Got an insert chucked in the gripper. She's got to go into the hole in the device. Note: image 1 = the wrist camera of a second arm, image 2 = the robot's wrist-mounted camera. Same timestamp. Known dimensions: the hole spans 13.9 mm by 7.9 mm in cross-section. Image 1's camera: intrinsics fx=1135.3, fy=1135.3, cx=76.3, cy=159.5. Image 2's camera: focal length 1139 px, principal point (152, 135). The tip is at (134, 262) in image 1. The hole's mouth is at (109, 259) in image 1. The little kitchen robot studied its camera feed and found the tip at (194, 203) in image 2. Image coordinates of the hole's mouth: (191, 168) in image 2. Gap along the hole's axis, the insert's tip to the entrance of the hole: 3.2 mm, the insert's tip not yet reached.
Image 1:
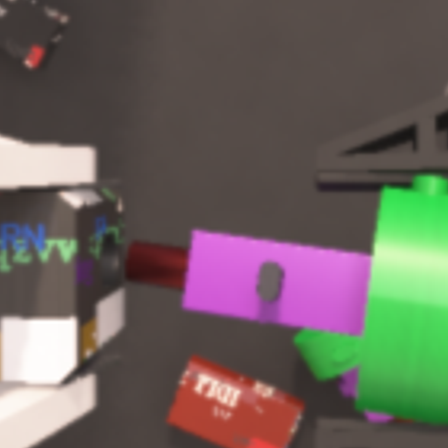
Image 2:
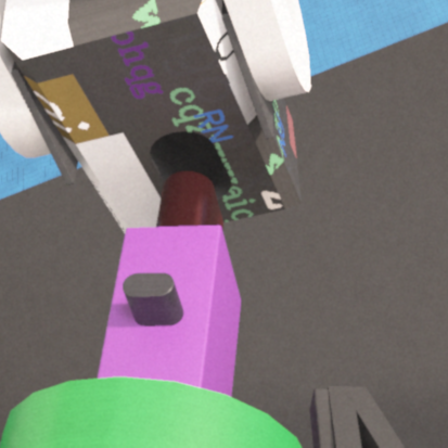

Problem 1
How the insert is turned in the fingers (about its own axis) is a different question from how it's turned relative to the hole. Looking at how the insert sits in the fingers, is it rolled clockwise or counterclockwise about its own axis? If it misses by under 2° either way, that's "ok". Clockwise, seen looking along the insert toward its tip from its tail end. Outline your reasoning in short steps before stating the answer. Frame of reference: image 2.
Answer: Across its tip, its midline runs from (170, 204) to (218, 202)
Square in the fingers, that would run from (169, 200) to (218, 205)
So it's rolled about 12° counterclockwise
Final answer: counterclockwise
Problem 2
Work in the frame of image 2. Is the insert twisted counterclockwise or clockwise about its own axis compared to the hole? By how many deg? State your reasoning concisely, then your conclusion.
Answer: Across its tip, its midline runs from (170, 204) to (218, 202)
Matched to the hole, that would run from (171, 206) to (217, 200)
So it's rolled about 7° clockwise
Final answer: 7° clockwise
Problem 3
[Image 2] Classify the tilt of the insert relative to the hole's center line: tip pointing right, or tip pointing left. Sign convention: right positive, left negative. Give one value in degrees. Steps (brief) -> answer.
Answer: Tip at (194, 203)
30 mm back along its center line: (161, 429)
If it were straight, that would be at (201, 435)
The difference has a component of 40.2 px left
At about 9.79 px/mm, that's 40.2 / 9.79 = 4.1 mm
Its tail end leans asin(4.1 / 30) = 8° that way, so its tip points right
Final answer: 8
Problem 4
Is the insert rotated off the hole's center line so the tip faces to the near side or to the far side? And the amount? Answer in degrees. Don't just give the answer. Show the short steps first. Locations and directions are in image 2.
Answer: If it were straight, the insert would be seen about 52° from end-on
It's seen about 51° from end-on
Its tail end leans 52 - 51 = 1° to the near side, so its tip points to the far side
Final answer: 1° to the far side
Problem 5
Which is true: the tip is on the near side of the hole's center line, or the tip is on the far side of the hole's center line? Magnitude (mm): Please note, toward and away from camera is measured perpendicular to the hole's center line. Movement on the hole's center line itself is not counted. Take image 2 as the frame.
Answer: 2.7 mm to the far side
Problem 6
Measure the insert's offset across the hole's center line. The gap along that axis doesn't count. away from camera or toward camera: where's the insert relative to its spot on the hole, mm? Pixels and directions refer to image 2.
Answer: away from camera, 2.7 mm
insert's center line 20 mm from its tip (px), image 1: (270, 282)
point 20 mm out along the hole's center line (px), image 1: (249, 261)
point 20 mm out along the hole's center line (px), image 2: (195, 311)
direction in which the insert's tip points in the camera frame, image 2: [0.14, -0.73, 0.67]
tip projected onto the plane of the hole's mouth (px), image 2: (193, 182)
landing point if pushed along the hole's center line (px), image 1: (112, 261)
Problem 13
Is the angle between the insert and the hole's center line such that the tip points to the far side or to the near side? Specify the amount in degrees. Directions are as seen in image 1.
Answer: 4° to the far side
